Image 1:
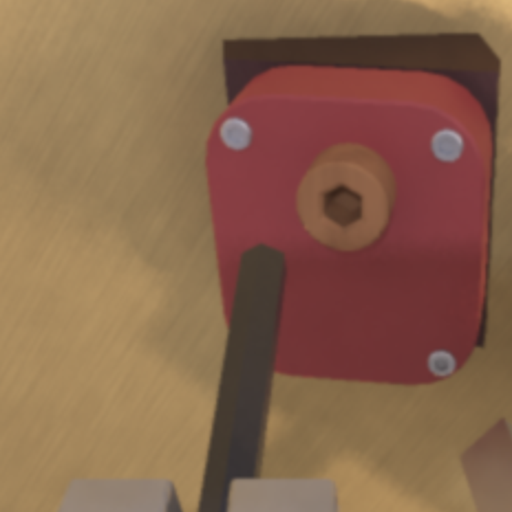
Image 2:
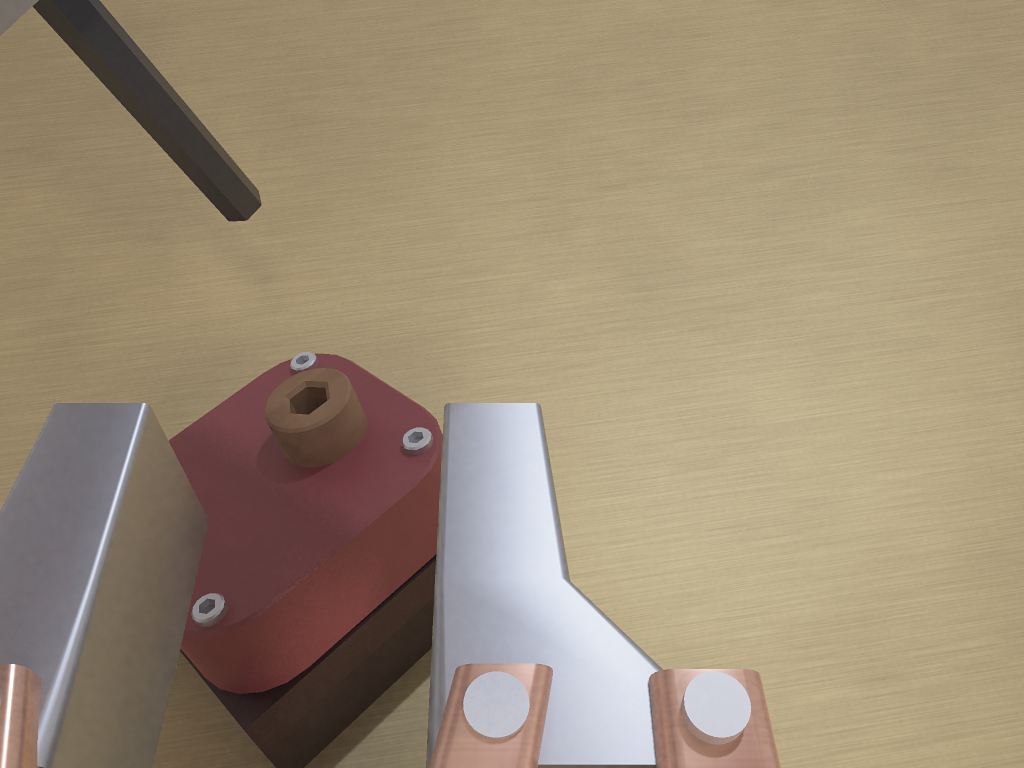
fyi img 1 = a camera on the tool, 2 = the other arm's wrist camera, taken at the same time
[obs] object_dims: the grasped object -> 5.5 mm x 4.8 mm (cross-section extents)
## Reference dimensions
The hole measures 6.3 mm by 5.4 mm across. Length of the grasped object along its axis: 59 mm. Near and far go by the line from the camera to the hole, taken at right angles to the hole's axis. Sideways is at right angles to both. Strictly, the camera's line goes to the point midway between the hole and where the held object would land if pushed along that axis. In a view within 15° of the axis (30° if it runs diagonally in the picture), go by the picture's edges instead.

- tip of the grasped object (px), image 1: [264, 259]
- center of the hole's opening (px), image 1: [341, 208]
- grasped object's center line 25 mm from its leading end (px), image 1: [239, 429]
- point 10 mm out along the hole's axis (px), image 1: [327, 238]
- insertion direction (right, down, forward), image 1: [0.11, -0.59, 0.80]
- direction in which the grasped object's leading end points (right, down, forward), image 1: [0.00, -0.79, 0.61]
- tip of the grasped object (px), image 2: [245, 207]
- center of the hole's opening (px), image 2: [306, 397]
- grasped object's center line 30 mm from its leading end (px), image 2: [82, 21]
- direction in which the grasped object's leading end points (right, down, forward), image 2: [0.32, 0.48, 0.82]
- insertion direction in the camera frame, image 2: [0.21, 0.72, 0.66]
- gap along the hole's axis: 28.1 mm
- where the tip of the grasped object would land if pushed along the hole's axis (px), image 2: [321, 367]
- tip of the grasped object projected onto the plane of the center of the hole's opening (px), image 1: [315, 171]
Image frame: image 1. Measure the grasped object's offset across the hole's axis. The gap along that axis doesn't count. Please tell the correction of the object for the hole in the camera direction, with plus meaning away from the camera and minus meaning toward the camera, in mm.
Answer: +2.9 mm
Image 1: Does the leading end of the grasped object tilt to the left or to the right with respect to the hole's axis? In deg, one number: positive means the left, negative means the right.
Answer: 13
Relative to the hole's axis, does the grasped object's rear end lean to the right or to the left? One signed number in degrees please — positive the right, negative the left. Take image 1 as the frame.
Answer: 13
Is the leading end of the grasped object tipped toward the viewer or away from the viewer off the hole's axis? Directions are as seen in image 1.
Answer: toward
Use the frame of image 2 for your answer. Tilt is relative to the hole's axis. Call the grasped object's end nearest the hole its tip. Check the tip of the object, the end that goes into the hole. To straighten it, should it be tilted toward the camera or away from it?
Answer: Toward the camera
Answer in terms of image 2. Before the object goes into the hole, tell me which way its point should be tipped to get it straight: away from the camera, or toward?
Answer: Toward
